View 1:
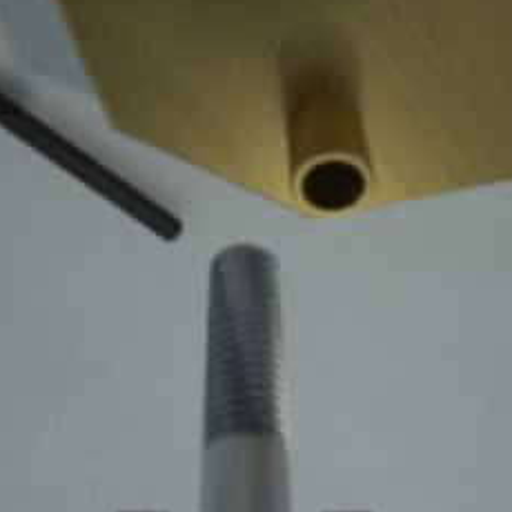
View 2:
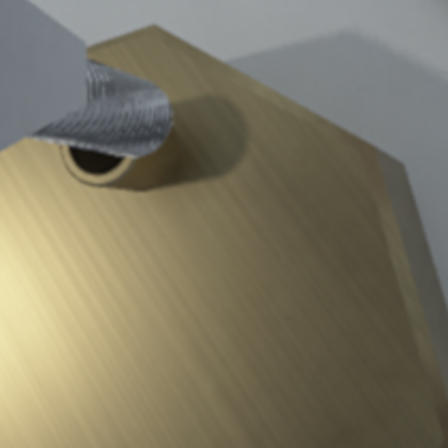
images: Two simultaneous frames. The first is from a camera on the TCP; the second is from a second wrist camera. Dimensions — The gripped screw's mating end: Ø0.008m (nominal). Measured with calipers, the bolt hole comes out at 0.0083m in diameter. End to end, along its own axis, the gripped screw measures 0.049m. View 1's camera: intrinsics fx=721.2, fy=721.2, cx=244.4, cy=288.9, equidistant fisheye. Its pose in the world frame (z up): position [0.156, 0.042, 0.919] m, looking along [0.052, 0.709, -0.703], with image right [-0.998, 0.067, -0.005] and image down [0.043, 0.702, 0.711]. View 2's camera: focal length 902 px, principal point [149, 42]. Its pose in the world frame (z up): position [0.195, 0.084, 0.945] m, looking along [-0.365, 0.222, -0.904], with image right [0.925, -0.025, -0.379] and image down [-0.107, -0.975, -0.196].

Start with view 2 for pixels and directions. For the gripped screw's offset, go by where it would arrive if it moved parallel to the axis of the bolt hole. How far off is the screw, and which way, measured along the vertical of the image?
3.5 mm toward the top

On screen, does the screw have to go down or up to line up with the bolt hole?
Down

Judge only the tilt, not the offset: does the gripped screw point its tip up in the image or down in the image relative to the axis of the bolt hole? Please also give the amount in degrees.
Up, 1 degree

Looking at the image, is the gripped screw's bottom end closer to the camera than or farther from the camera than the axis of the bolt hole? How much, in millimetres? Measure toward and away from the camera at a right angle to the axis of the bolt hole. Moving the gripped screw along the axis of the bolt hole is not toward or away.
Closer, 10.5 mm

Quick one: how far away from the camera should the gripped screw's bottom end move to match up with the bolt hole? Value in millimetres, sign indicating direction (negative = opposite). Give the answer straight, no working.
10.5
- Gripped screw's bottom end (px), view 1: [244, 268]
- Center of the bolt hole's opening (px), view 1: [333, 186]
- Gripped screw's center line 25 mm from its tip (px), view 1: [244, 462]
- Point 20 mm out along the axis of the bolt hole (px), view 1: [349, 302]
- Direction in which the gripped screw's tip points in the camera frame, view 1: [0.00, -0.71, 0.71]
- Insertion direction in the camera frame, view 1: [0.01, -0.71, 0.70]
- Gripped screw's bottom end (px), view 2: [137, 118]
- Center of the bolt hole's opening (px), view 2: [98, 141]
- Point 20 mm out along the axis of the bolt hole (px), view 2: [12, 121]
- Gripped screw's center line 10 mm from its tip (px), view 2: [94, 106]
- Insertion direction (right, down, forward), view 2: [0.38, 0.20, 0.90]
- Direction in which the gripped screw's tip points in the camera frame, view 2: [0.38, 0.19, 0.90]
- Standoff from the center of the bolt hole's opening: 13.9 mm
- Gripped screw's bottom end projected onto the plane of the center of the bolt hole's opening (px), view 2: [184, 132]
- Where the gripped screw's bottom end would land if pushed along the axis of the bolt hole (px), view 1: [245, 191]
